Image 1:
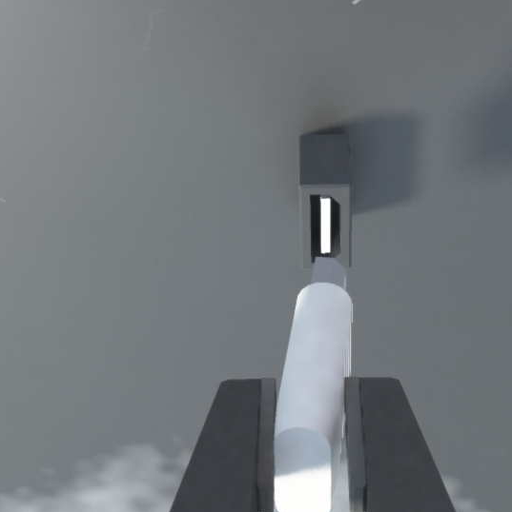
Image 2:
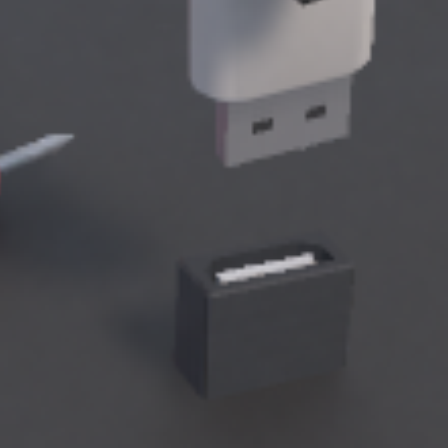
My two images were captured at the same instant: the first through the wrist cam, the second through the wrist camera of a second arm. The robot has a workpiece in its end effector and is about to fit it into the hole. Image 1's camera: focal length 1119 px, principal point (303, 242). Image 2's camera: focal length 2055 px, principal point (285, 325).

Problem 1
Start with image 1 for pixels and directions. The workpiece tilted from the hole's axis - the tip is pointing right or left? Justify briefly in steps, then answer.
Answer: Tip at (330, 293)
30 mm back along its center line: (308, 439)
If it were straight, that would be at (336, 454)
The difference has a component of 27.5 px left
At about 7.74 px/mm, that's 27.5 / 7.74 = 3.6 mm
Its tail end leans asin(3.6 / 30) = 7° that way, so its tip points right
So: Right
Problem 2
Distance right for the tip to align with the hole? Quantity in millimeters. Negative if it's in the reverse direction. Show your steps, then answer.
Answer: Tip at (330, 293), hole at (325, 229)
Gap along the axis ≈ 14.1 mm
Pushed straight in, it lands at (328, 232)
Its miss has a component of 2.9 px right
Scale that way ≈ 6.28 px/mm
Offset = 2.9 / 6.28 = 0.5 mm
So: -0.5
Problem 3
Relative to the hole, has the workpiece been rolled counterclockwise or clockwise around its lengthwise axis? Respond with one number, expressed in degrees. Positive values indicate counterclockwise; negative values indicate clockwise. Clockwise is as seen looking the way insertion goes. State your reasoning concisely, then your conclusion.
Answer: Across its tip, its midline runs from (315, 292) to (345, 294)
Matched to the hole, that would run from (315, 293) to (345, 294)
So it's rolled about 0°
So: 0
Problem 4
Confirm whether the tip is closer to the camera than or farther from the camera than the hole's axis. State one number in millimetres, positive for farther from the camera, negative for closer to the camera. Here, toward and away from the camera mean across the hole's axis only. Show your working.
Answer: Image 1: tip at (330, 293), hole at (325, 229)
Image 2: tip at (278, 141), hole at (266, 260)
Let g be the gap along the axis, d the offset away from image 1's camera, and s the offset to the right in image 1
s ≈ 0.5 mm
In image 1 it looks 9.7 mm out along the axis: 0.65 g + 0.76 d = 9.7
In image 2 it looks 0.4 mm across the axis (right is positive): 0.87 d - 0.49 s = 0.4
Solving: g = 14.1 mm, d = 0.7 mm
So: 0.7
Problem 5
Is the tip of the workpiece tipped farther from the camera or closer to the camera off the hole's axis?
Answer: Farther
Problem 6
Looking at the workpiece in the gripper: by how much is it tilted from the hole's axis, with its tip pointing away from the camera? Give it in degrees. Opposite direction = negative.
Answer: 5
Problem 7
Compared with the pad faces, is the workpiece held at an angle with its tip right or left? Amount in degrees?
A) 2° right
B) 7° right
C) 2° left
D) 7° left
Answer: B
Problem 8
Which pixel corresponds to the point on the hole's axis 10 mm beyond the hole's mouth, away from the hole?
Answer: (327, 272)
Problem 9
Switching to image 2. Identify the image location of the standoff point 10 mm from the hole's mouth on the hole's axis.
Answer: (272, 178)
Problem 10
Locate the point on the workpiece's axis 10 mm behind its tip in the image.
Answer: (281, 60)
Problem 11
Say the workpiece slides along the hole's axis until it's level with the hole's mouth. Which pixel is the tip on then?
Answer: (270, 257)
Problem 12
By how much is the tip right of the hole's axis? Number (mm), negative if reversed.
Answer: 0.4
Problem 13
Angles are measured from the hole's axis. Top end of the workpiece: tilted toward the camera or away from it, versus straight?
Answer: Toward
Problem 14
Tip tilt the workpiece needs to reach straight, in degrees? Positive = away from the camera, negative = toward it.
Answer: -9°
